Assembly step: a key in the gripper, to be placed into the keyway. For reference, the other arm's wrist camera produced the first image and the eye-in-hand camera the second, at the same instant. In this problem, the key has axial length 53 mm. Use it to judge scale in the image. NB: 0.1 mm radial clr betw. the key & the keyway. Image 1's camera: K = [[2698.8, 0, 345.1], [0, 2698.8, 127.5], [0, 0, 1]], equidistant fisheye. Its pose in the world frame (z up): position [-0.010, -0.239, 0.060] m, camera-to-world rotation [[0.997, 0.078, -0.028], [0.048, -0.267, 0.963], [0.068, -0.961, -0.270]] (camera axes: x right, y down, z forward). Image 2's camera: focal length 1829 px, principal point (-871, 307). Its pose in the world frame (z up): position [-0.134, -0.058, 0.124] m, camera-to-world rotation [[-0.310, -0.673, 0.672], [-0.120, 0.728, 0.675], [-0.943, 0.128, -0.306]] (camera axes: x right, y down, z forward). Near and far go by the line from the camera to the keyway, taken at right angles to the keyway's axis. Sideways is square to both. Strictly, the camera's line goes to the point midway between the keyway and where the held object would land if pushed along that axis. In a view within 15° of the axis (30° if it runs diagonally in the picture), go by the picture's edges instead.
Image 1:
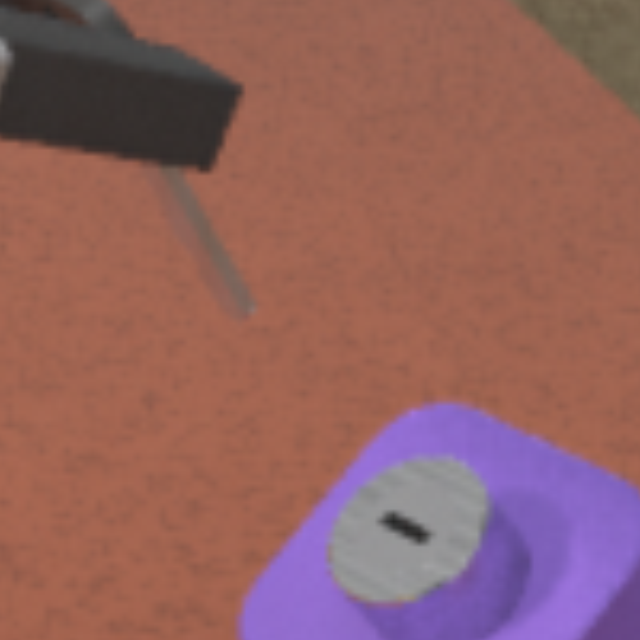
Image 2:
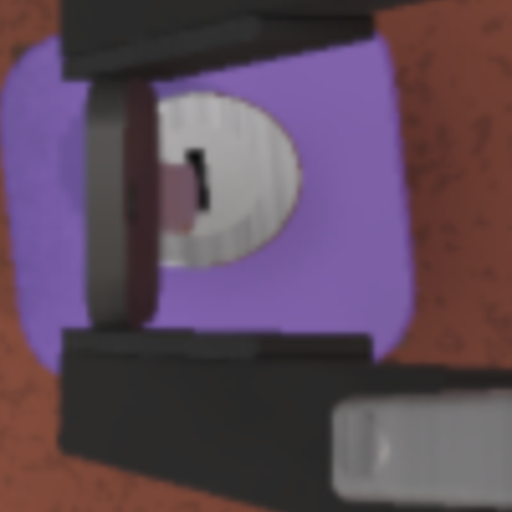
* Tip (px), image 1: (240, 314)
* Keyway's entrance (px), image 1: (406, 528)
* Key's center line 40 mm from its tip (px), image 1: (99, 68)
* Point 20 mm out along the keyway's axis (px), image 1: (335, 437)
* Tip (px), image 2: (186, 203)
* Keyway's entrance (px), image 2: (197, 180)
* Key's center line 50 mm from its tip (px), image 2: (110, 204)
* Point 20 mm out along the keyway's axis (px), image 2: (194, 186)
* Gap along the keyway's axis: 43.6 mm
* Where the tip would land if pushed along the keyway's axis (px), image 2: (195, 188)
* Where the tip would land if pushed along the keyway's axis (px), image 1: (402, 523)
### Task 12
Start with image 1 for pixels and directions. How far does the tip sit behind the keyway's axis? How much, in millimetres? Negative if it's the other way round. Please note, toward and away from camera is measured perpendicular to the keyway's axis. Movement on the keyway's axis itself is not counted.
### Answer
1.0
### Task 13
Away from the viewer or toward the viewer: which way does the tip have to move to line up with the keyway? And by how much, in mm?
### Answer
Toward, 1.0 mm
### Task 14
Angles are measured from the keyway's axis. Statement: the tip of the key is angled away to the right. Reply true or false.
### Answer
false
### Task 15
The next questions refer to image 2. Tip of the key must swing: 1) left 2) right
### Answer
1
